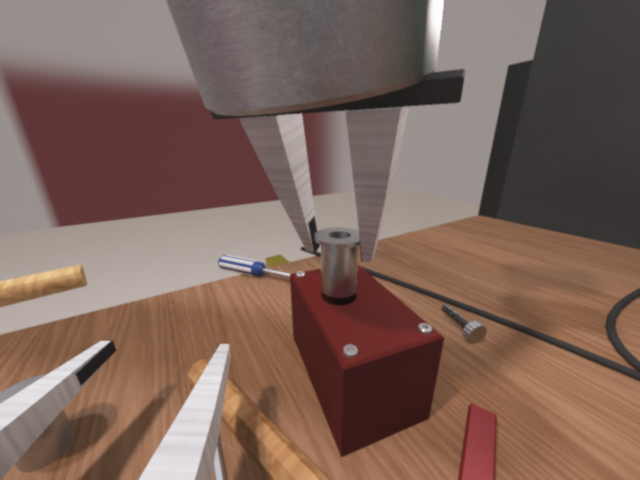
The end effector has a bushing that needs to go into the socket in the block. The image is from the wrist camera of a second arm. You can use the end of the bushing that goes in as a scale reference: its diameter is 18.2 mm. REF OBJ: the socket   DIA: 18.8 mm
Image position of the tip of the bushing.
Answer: [338, 288]
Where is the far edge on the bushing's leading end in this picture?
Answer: [339, 279]
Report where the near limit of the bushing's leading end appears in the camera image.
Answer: [338, 297]
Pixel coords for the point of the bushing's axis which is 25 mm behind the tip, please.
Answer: [339, 243]
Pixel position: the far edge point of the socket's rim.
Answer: [338, 286]
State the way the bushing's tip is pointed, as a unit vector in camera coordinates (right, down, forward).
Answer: [0.01, 0.94, 0.35]
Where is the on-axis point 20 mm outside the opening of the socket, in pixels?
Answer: [339, 260]
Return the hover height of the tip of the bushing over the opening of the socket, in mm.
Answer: 4 mm
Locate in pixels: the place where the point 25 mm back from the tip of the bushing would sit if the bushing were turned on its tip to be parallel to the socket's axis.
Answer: [339, 243]
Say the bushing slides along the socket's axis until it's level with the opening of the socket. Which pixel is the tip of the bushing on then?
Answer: [338, 295]
